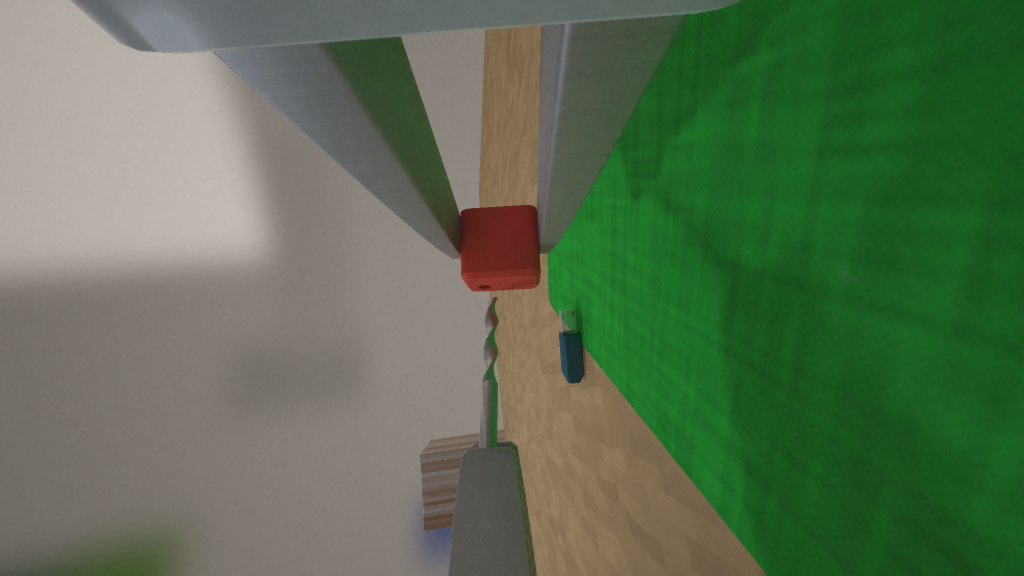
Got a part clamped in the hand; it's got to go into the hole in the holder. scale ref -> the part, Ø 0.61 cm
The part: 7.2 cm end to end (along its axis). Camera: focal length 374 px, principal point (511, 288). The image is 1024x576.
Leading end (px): (492, 300)
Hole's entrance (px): (485, 287)
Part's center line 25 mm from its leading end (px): (490, 348)
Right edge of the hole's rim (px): (493, 287)
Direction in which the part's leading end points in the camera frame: [-0.01, -0.75, 0.66]
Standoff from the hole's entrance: 0.43 cm
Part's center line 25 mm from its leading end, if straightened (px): (494, 357)
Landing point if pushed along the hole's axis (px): (491, 291)

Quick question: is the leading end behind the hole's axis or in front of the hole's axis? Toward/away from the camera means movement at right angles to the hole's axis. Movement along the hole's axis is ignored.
Behind

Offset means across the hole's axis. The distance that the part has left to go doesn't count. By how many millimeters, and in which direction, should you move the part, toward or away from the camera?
6.5 mm toward the camera

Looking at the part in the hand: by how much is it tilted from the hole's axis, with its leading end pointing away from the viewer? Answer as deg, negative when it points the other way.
26.5

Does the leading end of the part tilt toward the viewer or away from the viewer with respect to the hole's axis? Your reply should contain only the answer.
Away

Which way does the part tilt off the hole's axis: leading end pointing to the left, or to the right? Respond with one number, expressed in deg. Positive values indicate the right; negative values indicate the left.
2.8

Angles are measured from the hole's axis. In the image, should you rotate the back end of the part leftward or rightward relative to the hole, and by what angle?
Rightward, 2.8°
